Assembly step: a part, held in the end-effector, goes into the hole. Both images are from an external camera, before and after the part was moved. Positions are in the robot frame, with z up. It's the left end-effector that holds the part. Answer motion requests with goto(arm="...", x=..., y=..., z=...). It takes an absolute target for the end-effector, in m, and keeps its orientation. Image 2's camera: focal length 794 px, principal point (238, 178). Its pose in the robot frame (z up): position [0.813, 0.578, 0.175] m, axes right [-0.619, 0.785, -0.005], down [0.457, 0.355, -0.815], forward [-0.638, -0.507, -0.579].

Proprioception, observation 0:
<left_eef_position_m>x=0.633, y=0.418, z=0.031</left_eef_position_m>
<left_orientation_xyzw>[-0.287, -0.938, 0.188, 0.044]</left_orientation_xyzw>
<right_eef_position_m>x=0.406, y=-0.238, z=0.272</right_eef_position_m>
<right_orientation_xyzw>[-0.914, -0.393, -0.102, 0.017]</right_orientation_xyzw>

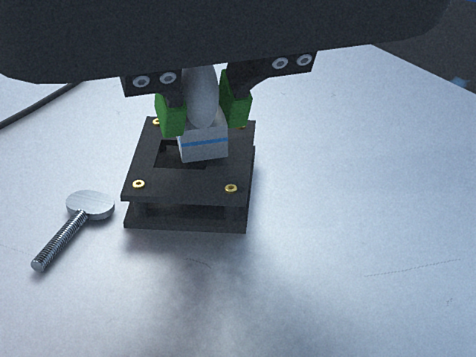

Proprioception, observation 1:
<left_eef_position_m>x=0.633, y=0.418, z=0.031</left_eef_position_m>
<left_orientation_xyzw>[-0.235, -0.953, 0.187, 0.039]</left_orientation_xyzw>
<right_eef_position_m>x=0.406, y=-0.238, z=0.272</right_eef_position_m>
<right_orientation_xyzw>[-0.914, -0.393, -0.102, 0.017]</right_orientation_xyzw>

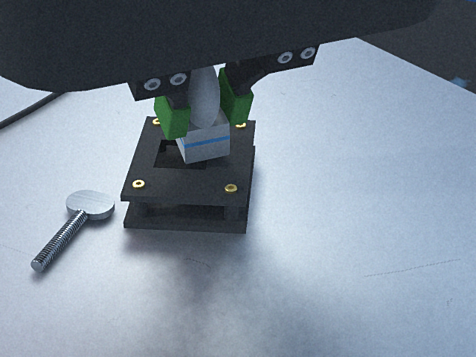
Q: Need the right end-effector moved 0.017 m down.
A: goto(arm="right", x=0.406, y=-0.238, z=0.255)
